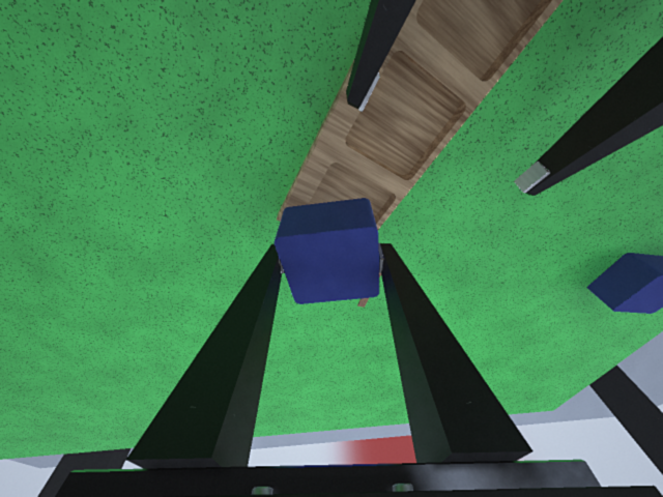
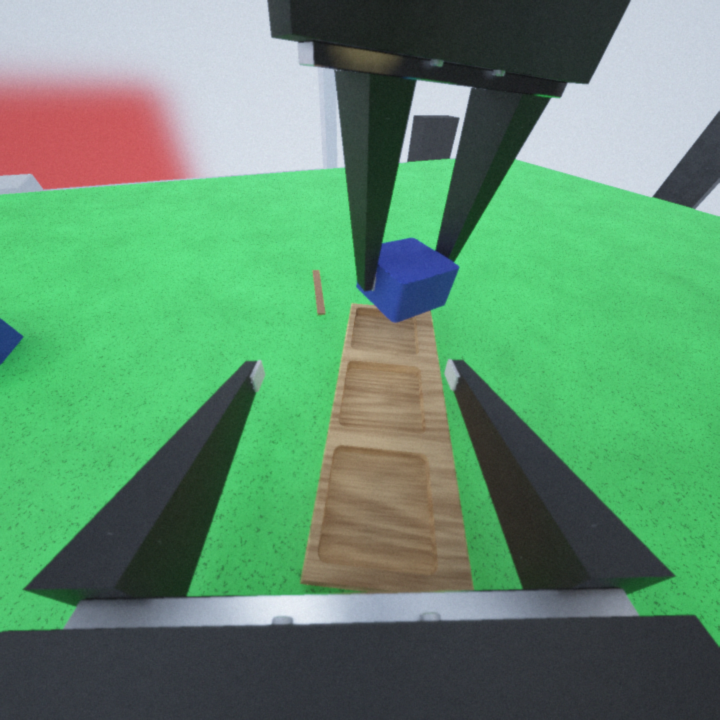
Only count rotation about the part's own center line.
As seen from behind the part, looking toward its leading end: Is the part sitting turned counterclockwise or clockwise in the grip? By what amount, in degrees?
counterclockwise, 7.5°

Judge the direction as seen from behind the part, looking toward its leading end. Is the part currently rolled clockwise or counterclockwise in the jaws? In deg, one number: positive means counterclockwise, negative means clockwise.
7.5

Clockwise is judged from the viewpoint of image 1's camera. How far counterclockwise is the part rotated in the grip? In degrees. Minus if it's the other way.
7.5

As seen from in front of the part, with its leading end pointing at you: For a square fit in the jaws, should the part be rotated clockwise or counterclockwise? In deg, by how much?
counterclockwise, 7.5°
